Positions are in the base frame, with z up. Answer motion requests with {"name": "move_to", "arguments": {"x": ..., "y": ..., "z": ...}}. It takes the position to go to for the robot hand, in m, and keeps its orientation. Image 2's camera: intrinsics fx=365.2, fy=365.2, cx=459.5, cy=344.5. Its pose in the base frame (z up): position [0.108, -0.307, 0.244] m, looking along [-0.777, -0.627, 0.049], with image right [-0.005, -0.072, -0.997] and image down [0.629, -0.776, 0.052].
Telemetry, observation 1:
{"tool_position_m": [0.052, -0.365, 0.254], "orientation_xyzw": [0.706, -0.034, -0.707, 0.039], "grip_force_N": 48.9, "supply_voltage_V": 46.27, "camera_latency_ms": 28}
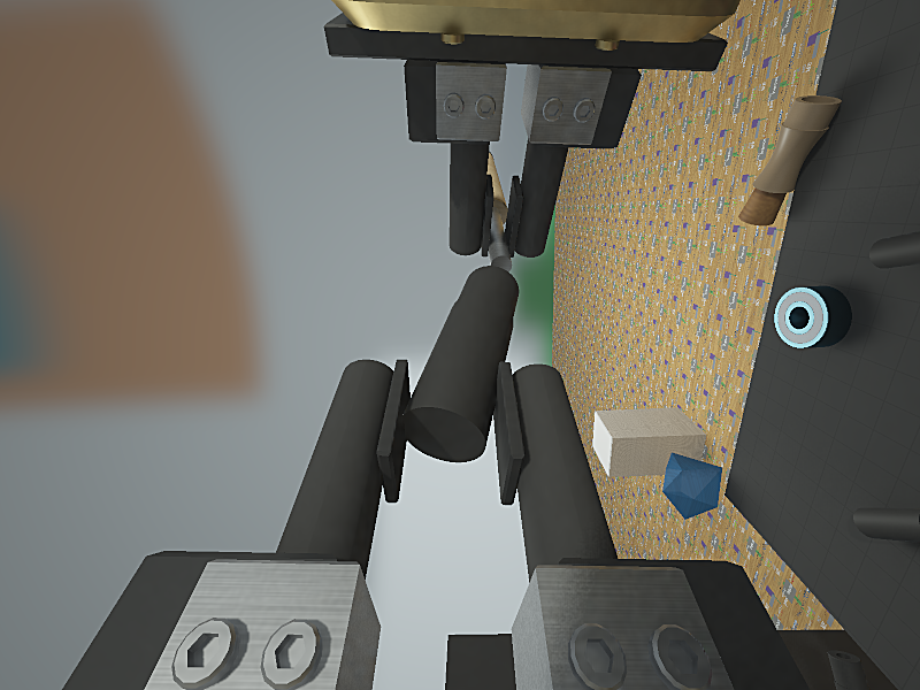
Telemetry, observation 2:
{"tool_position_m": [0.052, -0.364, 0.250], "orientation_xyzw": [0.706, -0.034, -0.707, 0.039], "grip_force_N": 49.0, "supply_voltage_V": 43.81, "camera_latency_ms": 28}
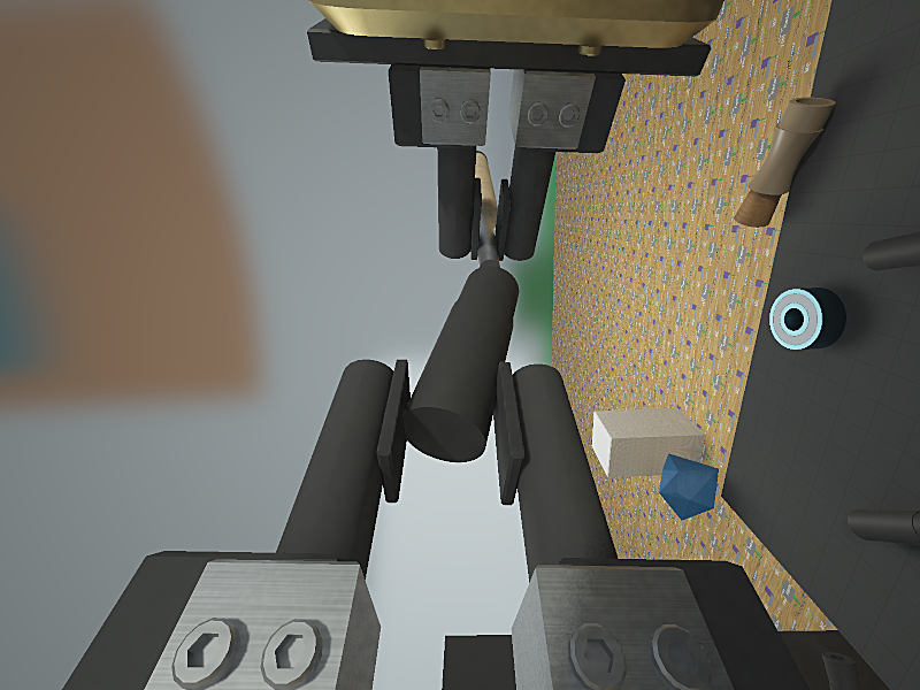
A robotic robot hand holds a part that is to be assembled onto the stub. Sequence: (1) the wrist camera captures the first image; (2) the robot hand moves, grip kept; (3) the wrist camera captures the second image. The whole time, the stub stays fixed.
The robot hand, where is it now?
[0.052, -0.364, 0.250]
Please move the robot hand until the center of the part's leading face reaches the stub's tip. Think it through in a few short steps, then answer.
Now at [0.052, -0.364, 0.250]
Move by [-0.013, 0.000, 0.000]
x: 0.052 - 0.013 = 0.039
y: -0.364 + 0.000 = -0.364
z: 0.250 + 0.000 = 0.250
Final answer: {"name": "move_to", "arguments": {"x": 0.039, "y": -0.364, "z": 0.250}}
